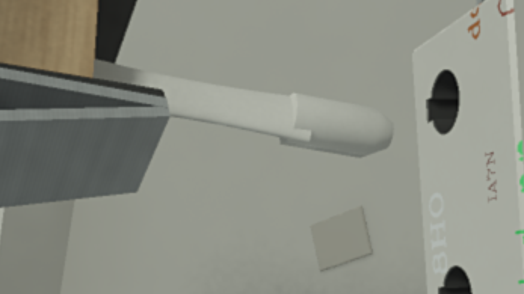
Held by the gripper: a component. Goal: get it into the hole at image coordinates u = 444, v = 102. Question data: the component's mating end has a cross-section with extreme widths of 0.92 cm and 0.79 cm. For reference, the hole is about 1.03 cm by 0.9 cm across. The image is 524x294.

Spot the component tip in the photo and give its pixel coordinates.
[387, 135]
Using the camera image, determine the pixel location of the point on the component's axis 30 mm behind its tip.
[216, 104]
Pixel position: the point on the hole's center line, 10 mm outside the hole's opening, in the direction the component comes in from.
[382, 102]
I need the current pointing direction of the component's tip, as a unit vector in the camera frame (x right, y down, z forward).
[0.96, 0.11, 0.24]
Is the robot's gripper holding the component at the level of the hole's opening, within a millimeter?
yes
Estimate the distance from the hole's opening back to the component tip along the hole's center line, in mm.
0.6 mm
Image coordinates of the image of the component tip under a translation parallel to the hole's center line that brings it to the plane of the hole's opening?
[390, 135]
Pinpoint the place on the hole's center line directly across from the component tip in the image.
[440, 102]
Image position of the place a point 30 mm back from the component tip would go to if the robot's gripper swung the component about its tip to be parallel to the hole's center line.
[215, 137]
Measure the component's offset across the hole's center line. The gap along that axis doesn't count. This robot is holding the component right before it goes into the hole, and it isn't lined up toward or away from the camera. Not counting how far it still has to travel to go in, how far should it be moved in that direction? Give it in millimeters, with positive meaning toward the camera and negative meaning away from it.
+19.1 mm
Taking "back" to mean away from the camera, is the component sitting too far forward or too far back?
too far back
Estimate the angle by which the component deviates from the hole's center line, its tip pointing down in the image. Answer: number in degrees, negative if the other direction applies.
10
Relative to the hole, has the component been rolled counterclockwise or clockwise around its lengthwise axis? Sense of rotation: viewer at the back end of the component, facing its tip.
counterclockwise
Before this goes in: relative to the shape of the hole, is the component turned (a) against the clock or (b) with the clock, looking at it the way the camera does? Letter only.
a
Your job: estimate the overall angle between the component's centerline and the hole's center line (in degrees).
10°
